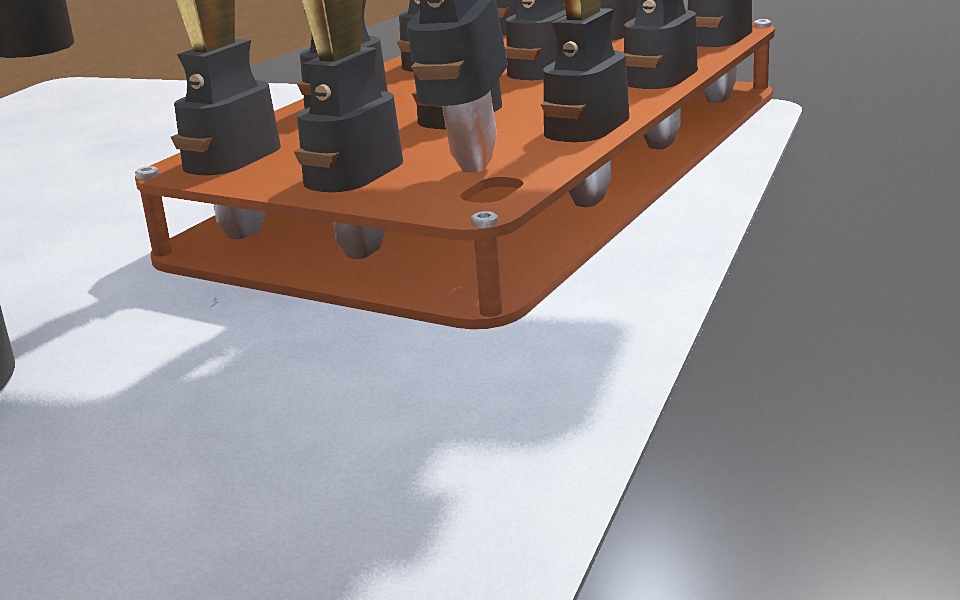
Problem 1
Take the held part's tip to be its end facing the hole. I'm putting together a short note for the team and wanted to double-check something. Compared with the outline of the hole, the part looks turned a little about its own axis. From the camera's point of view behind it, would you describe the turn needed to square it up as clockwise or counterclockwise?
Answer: Clockwise
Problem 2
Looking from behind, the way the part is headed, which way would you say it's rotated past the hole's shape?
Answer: Counterclockwise.
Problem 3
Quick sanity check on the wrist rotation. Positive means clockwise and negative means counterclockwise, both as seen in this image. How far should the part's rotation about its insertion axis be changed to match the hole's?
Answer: 11°
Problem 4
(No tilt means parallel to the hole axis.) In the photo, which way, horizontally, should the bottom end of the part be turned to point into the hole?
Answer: Left
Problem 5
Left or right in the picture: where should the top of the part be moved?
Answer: Right
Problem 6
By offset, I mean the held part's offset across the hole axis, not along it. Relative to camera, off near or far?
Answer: Far
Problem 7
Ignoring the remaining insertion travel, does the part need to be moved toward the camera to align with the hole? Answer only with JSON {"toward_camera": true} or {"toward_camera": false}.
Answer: {"toward_camera": true}
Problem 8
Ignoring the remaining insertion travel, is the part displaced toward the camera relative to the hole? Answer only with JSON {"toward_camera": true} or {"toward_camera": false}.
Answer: {"toward_camera": false}
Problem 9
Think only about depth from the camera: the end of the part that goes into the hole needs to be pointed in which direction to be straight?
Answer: Toward the camera
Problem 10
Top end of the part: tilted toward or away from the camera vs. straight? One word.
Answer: toward
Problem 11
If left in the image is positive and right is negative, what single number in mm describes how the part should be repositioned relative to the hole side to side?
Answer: -3 mm
